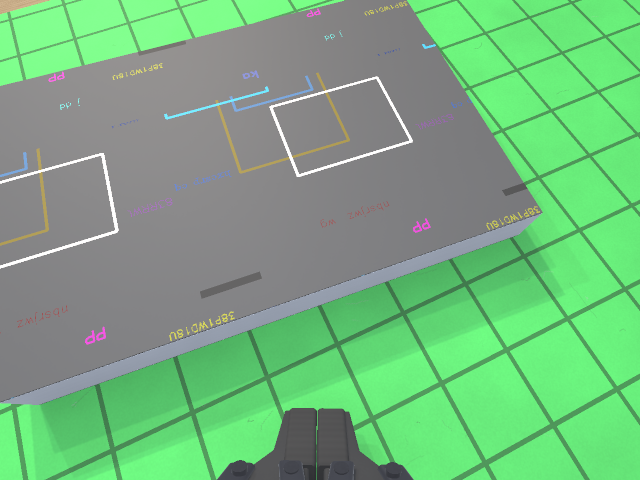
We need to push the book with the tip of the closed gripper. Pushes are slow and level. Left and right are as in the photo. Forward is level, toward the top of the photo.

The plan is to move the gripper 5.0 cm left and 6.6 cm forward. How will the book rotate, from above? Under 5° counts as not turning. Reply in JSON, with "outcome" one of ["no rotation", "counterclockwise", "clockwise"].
{"outcome": "clockwise"}

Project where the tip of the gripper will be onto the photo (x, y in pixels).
(199, 259)

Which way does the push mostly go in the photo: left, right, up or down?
up

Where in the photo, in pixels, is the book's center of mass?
(247, 162)

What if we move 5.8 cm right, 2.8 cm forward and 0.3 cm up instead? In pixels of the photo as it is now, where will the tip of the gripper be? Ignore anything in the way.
(468, 349)
